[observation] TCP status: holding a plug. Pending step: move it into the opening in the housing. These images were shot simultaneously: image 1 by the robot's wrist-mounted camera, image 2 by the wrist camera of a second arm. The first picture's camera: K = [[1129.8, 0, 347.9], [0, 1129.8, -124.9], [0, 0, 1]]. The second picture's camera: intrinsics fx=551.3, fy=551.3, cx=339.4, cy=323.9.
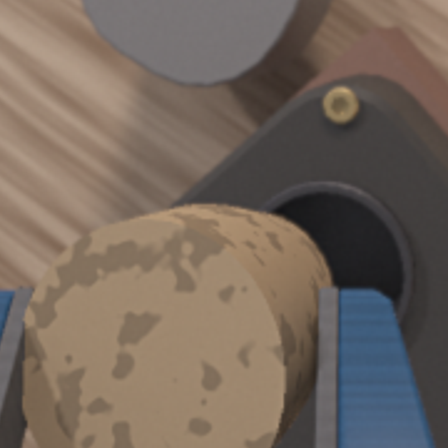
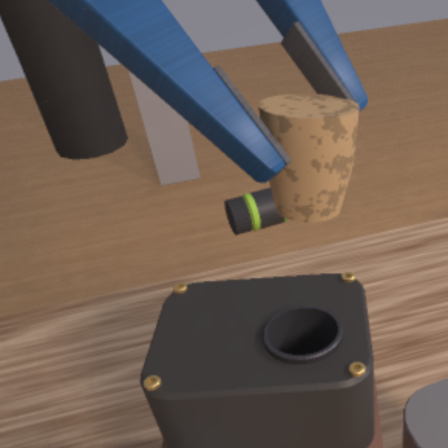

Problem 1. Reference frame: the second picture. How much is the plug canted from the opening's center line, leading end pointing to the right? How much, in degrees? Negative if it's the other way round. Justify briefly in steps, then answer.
Leading end at (308, 208)
20 mm back along its center line: (309, 129)
If it were straight, that would be at (301, 132)
The difference has a component of 8.4 px to the right
At about 4.25 px/mm, that's 8.4 / 4.25 = 2.0 mm
Its tail end leans asin(2.0 / 20) = 6° that way, so its leading end points to the left
Answer: -6
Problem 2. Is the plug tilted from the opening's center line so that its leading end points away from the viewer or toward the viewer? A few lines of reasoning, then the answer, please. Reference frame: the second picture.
Leading end at (308, 208)
20 mm back along its center line: (309, 129)
If it were straight, that would be at (301, 132)
The difference has a component of 3.2 px away from the viewer
At about 1.64 px/mm, that's 3.2 / 1.64 = 2.0 mm
Its tail end leans asin(2.0 / 20) = 6° that way, so its leading end points toward the viewer
Answer: toward
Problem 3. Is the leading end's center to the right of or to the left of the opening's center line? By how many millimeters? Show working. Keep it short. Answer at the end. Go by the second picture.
Leading end at (308, 208), opening at (302, 330)
Gap along the axis ≈ 45.6 mm
Pushed straight in, it lands at (321, 339)
Its miss has a component of 17.6 px to the right
Scale that way ≈ 3.18 px/mm
Offset = 17.6 / 3.18 = 5.5 mm
Answer: right, 5.5 mm
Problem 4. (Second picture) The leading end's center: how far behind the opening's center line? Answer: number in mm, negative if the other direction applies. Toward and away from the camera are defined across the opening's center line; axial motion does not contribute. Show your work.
The second picture: leading end at (308, 208), opening at (302, 330)
The first picture: leading end at (255, 296), opening at (323, 275)
Let g be the gap along the axis, d the offset away from the second picture's camera, and s the offset to the right in the second picture
s ≈ 5.5 mm
In the second picture it looks 30.9 mm out along the axis: 0.75 g + 0.66 d - 0.01 s = 30.9
In the first picture it looks 5.6 mm out along the axis: 0.25 g + 0.95 d - 0.18 s = 5.6
Solving: g = 45.8 mm, d = -5.1 mm
Answer: -5.1
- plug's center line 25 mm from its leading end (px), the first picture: (149, 367)
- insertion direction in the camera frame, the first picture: [0.13, 0.13, 0.98]
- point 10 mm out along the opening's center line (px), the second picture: (299, 306)
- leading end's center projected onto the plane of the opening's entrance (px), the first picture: (322, 218)
